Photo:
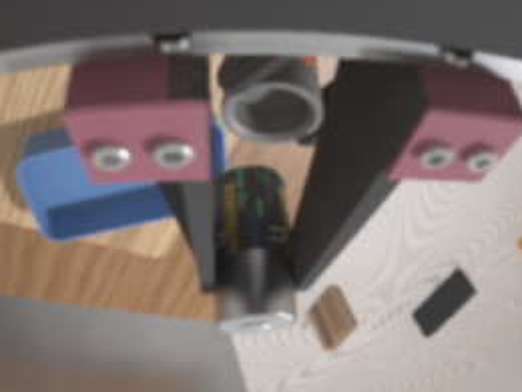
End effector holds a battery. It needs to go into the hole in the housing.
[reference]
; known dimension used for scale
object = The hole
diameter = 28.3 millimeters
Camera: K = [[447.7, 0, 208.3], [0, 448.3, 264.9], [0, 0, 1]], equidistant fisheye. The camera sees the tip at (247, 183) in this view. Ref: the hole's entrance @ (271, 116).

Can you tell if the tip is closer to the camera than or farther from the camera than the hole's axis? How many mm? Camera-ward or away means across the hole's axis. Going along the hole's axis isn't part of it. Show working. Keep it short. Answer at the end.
Tip at (247, 183), hole at (271, 116)
Gap along the axis ≈ 24.9 mm
Pushed straight in, it lands at (248, 126)
Its miss has a component of 9.8 px farther from the camera
Scale that way ≈ 1.61 px/mm
Offset = 9.8 / 1.61 = 6.1 mm
Final answer: farther, 6.1 mm
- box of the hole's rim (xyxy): [233, 91, 310, 138]
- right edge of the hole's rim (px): (310, 117)
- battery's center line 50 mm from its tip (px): (256, 325)
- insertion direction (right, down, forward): [0.05, -0.95, 0.32]
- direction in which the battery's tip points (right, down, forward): [-0.02, -0.94, 0.35]
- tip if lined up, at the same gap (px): (272, 175)
